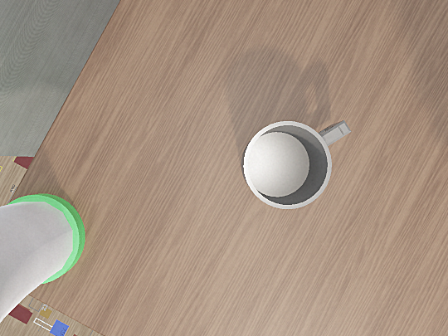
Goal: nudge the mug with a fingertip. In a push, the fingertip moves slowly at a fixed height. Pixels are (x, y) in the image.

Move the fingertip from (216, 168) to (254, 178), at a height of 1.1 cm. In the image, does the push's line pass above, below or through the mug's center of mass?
Below it

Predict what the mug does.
It slides, and turns counterclockwise by about 10° (seen from above).
